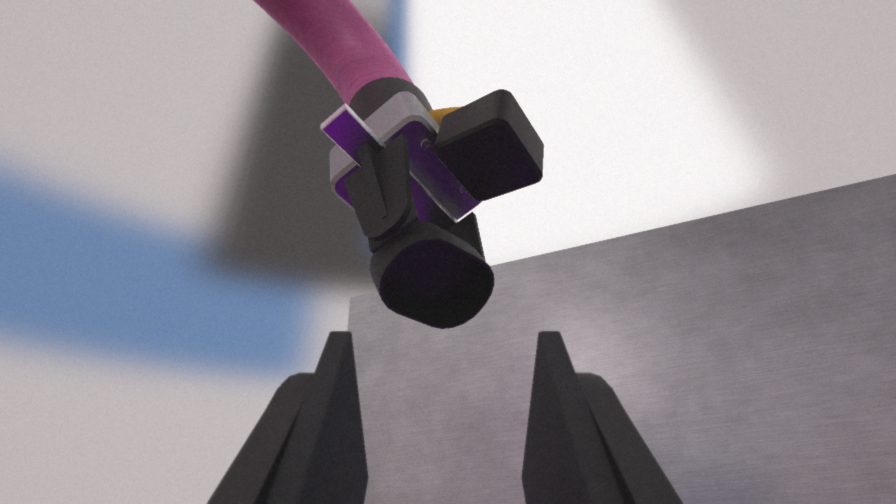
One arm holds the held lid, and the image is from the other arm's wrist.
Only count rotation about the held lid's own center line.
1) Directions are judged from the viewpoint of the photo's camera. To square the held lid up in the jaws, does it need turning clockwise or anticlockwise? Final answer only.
clockwise

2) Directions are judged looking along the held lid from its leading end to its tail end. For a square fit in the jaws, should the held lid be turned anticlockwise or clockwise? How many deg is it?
clockwise, 13°

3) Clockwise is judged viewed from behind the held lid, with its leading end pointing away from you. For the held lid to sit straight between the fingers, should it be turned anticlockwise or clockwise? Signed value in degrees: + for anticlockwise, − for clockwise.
13
